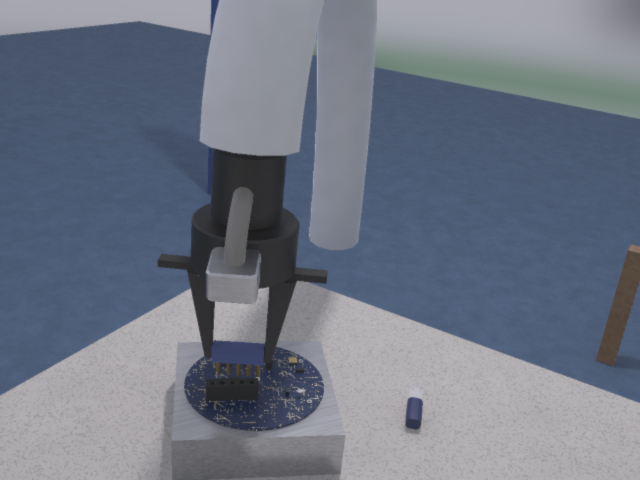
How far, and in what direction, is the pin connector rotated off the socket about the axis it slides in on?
10 degrees clockwise
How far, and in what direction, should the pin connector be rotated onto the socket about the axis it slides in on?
10 degrees counterclockwise
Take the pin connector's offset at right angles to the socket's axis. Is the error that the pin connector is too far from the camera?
No
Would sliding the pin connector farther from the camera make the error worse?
No
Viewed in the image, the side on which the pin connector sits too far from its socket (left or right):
Right
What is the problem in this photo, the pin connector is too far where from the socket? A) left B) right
B
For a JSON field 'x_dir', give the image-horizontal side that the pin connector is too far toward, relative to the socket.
right
